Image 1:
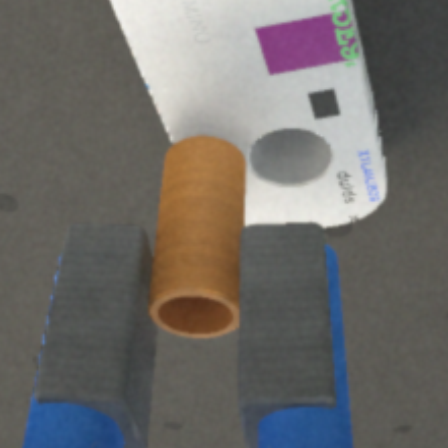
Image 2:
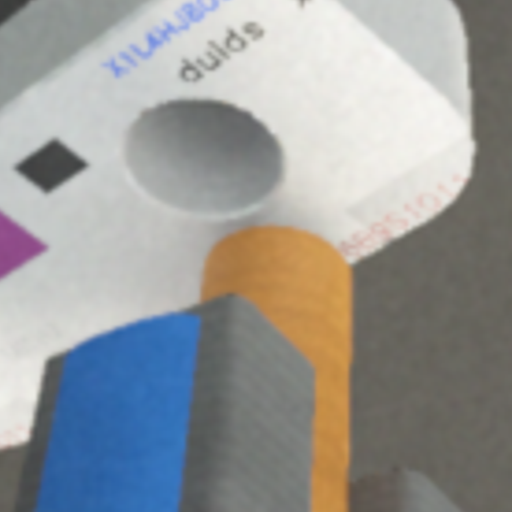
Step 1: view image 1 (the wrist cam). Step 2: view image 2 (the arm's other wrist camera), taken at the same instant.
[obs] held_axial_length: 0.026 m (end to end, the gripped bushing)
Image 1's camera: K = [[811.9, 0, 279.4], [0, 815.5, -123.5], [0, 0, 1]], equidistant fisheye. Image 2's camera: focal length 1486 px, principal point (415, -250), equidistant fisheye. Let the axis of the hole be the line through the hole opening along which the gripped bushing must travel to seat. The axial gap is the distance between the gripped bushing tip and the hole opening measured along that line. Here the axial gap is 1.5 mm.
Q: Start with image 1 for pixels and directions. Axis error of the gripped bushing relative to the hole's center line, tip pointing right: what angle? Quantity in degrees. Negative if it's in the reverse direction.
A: 0
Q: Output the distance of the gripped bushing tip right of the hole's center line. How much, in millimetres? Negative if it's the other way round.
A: -12
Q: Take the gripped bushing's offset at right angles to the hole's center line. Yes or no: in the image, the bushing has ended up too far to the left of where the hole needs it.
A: Yes
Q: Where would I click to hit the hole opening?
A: (290, 159)
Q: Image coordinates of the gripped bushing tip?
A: (205, 163)
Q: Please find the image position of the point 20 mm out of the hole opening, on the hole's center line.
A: (294, 268)
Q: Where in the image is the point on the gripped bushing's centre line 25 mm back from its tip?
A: (196, 306)
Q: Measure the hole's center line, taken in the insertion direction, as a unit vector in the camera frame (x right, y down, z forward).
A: [-0.02, -0.46, 0.89]
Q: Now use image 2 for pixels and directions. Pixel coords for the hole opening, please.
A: (202, 161)
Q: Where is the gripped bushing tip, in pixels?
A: (277, 276)
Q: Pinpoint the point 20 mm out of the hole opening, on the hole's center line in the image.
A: (174, 362)
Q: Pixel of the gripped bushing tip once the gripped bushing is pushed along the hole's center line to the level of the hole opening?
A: (277, 263)
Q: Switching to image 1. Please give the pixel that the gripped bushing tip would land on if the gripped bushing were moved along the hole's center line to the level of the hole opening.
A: (206, 156)
